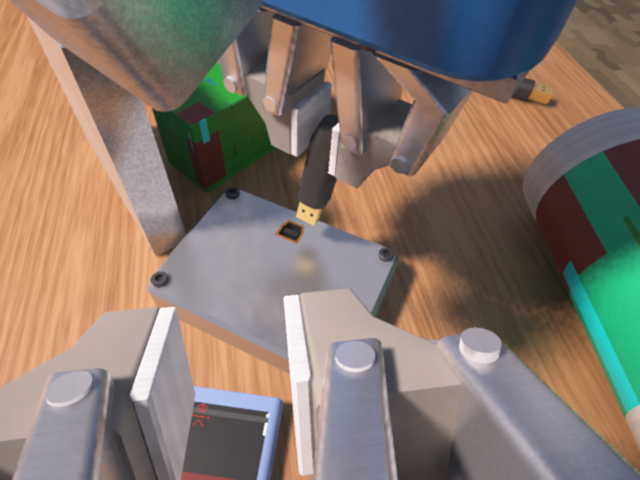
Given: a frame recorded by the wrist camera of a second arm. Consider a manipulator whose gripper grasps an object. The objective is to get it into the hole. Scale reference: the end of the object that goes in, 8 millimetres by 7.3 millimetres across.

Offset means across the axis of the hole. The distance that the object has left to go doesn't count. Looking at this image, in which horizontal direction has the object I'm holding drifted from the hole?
To the right.
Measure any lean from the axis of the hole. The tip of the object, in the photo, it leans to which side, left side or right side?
left
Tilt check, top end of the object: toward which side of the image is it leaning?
Right
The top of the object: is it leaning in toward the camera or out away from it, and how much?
In toward the camera, 3 degrees
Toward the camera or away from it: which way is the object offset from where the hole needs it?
Toward
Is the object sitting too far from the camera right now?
No
